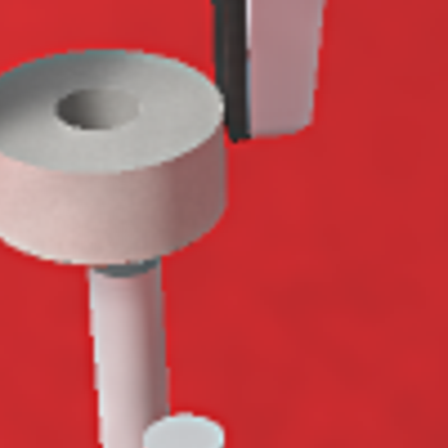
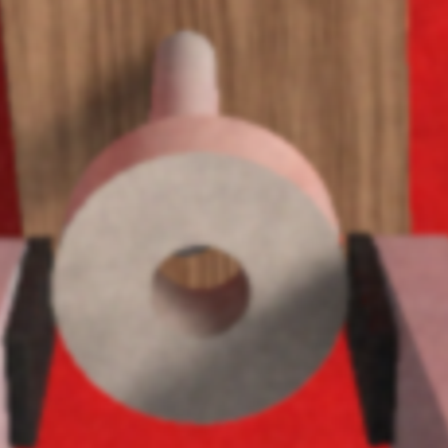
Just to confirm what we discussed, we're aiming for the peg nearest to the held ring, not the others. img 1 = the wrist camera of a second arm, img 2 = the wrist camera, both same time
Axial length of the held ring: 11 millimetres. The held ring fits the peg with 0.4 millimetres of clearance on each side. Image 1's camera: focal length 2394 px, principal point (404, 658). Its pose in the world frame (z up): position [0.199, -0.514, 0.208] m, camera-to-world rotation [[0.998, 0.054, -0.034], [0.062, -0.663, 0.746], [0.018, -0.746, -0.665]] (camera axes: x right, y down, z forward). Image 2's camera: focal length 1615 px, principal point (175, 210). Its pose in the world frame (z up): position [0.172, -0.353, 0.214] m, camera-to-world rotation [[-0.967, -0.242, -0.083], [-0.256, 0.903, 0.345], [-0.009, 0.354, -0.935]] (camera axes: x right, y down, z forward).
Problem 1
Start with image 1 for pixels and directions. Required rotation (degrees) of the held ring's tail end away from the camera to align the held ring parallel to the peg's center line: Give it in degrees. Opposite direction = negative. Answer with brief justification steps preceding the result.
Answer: If it were straight, the held ring would be seen about 59° from end-on
It's seen about 59° from end-on
Its tail end leans 59 - 59 = 0°
Answer: 0
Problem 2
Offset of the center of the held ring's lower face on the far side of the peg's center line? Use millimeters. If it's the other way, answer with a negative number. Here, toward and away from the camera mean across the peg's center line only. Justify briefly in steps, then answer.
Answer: Image 1: leading end at (105, 201), peg at (123, 257)
Image 2: leading end at (199, 245), peg at (183, 219)
Let g be the gap along the axis, d the offset away from image 1's camera, and s the offset to the right in image 1
s ≈ -1.5 mm
In image 1 it looks 5.8 mm out along the axis: 0.85 g + 0.53 d = 5.8
In image 2 it looks 2.4 mm out along the axis: 0.36 g + 0.93 d - 0.06 s = 2.4
Solving: g = 7.0 mm, d = -0.2 mm
Answer: -0.2
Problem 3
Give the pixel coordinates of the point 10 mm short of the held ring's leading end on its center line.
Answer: (98, 114)
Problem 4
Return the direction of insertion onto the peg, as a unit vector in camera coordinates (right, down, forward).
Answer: [-0.02, 0.75, 0.67]
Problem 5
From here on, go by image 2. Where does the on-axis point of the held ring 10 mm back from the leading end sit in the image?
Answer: (200, 289)
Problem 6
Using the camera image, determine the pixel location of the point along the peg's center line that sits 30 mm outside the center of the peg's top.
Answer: (181, 357)
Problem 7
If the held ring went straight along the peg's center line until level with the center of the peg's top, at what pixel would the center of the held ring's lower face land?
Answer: (199, 217)
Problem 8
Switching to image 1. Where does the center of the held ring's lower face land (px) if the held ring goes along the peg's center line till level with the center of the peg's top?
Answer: (109, 259)
